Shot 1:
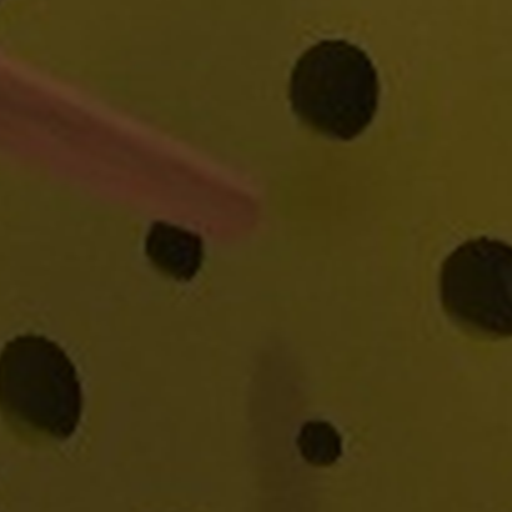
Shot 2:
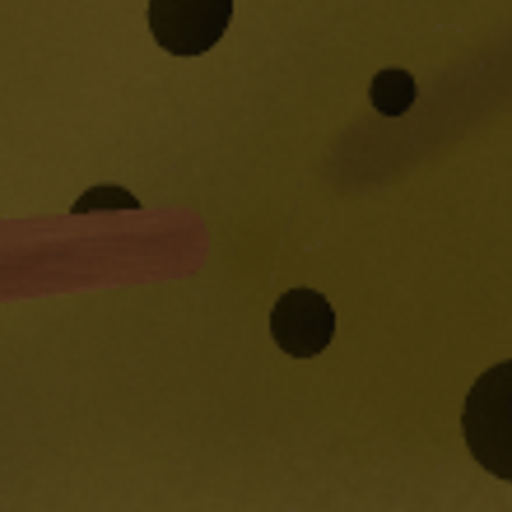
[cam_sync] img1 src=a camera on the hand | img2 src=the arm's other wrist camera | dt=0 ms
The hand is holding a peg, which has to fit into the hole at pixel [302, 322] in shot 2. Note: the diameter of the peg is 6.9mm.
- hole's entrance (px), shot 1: (174, 248)
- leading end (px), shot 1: (230, 208)
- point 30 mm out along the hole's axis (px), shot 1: (3, 272)
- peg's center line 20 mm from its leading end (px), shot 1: (126, 162)
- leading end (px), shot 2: (181, 242)
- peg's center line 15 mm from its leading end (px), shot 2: (76, 253)
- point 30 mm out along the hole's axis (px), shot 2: (165, 332)
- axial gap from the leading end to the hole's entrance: 8 mm
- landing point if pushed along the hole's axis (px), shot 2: (217, 243)
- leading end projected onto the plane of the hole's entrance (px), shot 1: (269, 203)
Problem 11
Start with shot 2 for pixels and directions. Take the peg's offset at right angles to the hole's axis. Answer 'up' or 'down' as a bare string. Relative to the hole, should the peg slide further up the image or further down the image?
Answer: down
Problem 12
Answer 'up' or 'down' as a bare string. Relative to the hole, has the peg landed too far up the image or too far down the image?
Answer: up
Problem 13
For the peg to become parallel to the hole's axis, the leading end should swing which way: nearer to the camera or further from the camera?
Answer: further
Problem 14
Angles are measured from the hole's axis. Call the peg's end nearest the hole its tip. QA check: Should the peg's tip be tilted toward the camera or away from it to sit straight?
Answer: The tip should be tilted 13° away from the camera.
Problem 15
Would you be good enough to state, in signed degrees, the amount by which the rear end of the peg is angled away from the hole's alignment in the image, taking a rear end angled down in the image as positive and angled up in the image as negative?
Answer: +5°
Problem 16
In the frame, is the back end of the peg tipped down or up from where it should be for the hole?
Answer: down
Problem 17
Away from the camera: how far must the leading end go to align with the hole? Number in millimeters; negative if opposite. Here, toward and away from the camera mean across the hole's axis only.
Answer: -9
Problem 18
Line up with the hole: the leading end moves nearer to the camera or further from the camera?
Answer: nearer
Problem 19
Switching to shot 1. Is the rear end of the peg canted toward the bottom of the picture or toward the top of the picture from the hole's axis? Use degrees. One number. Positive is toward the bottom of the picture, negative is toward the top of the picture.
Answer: -13
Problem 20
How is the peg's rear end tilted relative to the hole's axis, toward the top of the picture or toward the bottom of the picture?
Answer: up
